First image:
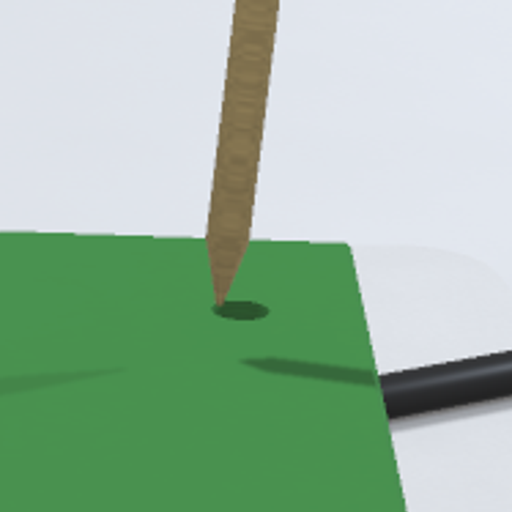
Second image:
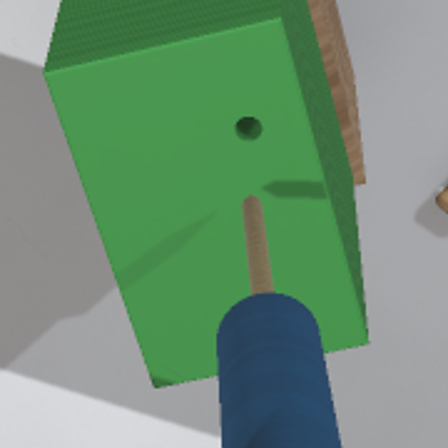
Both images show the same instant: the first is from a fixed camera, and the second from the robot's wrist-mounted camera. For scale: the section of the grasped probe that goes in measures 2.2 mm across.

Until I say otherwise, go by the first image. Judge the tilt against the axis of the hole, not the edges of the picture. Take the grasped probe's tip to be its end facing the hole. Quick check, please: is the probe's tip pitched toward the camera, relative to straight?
Yes
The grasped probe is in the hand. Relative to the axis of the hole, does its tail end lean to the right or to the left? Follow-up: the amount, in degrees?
5° right
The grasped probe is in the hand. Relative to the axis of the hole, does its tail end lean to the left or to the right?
right
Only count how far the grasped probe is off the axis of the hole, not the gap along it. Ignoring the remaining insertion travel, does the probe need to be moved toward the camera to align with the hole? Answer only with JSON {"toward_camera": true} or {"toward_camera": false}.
{"toward_camera": false}
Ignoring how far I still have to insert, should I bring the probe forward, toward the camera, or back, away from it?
I should bring it back.
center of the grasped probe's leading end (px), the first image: (219, 304)
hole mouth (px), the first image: (240, 310)
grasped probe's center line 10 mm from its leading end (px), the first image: (243, 109)
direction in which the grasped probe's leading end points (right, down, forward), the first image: [-0.14, 0.96, 0.26]
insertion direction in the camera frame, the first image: [-0.07, 0.90, 0.42]
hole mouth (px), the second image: (248, 128)
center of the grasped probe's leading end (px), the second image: (250, 195)
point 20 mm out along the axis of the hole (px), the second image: (247, 221)
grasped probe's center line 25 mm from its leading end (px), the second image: (261, 281)
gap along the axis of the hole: 0.3 cm
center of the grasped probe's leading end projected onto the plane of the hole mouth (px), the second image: (250, 183)
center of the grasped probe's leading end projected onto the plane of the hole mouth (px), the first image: (217, 354)
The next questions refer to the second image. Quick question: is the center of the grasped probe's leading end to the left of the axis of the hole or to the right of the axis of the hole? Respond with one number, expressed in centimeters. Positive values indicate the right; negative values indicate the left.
0.0
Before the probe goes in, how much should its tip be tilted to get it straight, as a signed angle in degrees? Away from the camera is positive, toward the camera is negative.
-10°
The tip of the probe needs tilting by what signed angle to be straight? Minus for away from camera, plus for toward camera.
+10°
